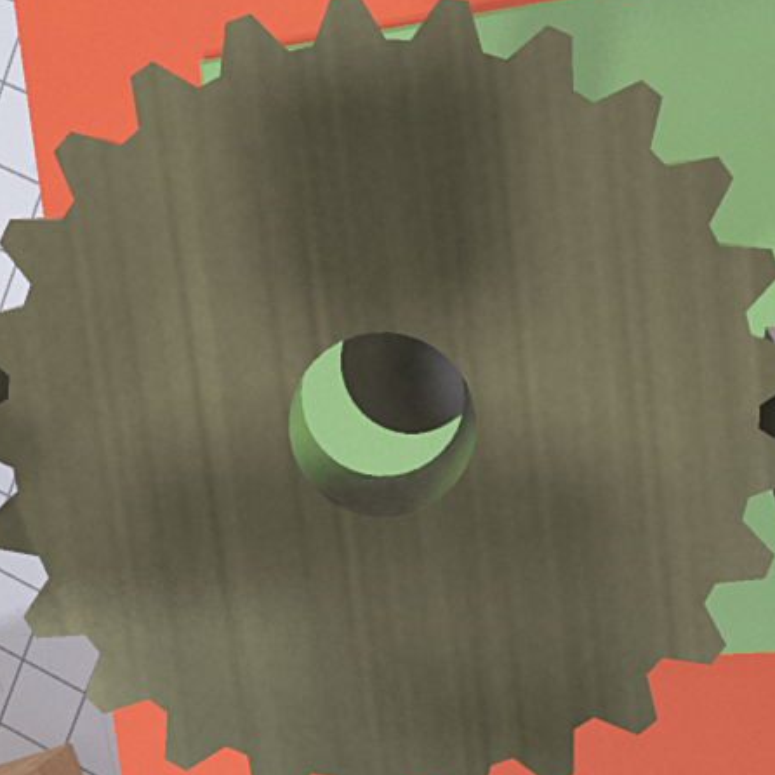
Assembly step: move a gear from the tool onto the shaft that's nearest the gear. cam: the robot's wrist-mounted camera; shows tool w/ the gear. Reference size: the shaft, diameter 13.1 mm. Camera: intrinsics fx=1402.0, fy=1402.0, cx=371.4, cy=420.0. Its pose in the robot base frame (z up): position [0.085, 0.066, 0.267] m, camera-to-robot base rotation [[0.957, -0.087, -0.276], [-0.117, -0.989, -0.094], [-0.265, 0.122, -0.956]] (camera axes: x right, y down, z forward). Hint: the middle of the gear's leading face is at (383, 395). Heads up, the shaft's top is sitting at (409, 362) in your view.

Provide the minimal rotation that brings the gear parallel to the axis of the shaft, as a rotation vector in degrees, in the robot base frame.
[-4, -14, 0]
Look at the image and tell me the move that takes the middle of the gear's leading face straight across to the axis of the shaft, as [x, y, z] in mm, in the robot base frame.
[-0.4, 1.8, 0.0]
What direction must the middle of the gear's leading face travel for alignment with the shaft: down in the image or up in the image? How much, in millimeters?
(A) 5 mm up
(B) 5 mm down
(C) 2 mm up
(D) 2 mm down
C
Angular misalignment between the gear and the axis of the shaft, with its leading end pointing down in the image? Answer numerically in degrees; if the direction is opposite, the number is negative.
-1.7
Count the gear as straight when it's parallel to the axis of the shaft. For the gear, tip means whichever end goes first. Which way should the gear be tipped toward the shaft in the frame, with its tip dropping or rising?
dropping
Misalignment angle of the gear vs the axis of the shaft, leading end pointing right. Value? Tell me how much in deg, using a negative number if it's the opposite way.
-14.8
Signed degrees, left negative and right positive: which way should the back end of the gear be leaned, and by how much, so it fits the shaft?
-14.8°
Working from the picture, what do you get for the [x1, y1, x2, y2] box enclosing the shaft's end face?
[340, 289, 480, 434]
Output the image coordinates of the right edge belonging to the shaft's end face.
(480, 364)
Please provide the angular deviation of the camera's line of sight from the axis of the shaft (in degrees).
14.7°
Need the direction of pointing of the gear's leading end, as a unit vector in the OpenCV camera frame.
[0.01, -0.16, 0.99]
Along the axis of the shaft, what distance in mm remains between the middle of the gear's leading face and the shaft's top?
Hard to tell from nearly end-on: roughly 10 to 23 mm. A side view would help.
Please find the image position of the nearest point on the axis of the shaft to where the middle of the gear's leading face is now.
(375, 374)
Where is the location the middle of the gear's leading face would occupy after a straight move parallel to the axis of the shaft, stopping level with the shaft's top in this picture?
(416, 382)
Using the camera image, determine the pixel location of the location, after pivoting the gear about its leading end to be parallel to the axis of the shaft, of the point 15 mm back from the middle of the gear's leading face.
(329, 417)
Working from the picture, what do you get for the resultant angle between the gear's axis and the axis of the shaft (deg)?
14.9°
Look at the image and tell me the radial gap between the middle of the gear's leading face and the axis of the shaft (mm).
2 mm
